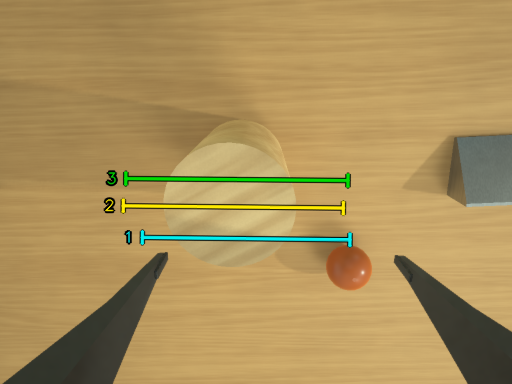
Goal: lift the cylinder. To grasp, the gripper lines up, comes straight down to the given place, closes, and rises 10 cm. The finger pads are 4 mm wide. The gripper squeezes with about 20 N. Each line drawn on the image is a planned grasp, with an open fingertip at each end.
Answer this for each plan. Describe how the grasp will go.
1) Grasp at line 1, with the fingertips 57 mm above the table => It slips out as the fingers close.
